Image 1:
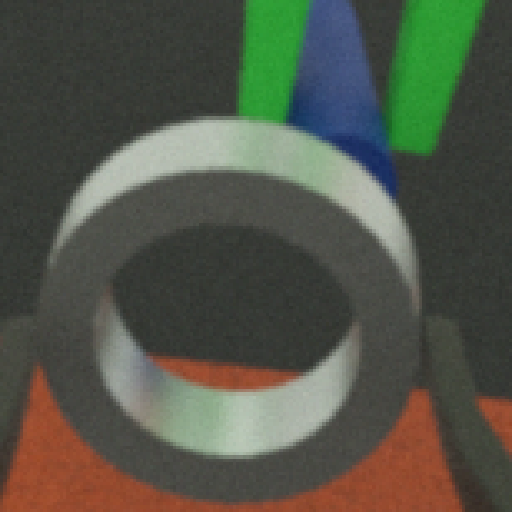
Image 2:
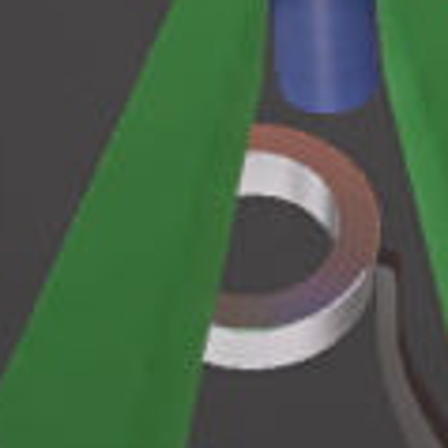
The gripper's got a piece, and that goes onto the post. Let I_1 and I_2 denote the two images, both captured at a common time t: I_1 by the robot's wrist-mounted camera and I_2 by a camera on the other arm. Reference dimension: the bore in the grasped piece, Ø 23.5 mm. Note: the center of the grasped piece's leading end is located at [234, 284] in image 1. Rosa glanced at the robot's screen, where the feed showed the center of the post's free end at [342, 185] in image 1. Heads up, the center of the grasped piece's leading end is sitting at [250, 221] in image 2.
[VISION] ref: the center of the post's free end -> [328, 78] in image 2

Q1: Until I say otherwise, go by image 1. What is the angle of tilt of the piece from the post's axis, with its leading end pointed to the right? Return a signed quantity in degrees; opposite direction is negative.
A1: +4.8

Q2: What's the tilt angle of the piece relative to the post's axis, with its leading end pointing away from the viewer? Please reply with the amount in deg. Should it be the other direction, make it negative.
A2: -5.7

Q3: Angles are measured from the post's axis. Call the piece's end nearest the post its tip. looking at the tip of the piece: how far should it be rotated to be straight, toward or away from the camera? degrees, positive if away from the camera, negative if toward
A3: +5.7°

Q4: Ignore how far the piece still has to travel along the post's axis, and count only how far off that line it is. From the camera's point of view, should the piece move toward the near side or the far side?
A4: Toward the far side.

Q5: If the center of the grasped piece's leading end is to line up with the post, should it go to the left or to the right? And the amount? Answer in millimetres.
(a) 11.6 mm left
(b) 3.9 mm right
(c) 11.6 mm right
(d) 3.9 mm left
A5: c

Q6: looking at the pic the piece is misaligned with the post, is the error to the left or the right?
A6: to the left
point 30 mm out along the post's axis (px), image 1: [361, 299]
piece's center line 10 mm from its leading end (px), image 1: [226, 340]
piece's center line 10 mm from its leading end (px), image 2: [252, 260]
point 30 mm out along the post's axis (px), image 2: [338, 240]
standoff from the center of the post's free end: 27.6 mm
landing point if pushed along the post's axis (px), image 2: [231, 71]
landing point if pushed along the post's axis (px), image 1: [234, 182]

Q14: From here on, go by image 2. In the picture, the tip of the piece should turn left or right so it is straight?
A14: left

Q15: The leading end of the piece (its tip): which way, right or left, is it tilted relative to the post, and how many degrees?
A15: Right, 2.5°
